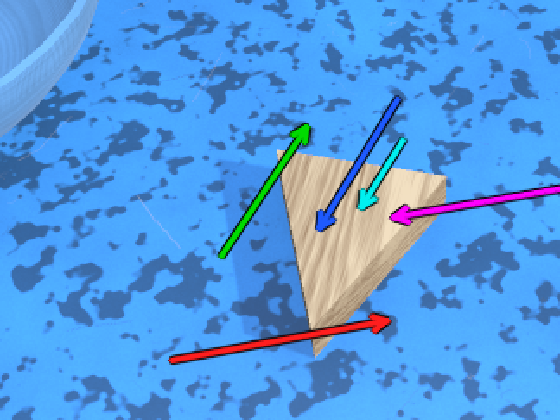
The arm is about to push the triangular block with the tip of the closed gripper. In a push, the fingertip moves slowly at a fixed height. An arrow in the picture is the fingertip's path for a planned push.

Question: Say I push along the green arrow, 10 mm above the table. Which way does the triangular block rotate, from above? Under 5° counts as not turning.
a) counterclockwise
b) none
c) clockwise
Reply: c

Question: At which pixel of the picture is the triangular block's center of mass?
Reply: [346, 230]

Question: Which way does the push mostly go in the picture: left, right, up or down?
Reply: up
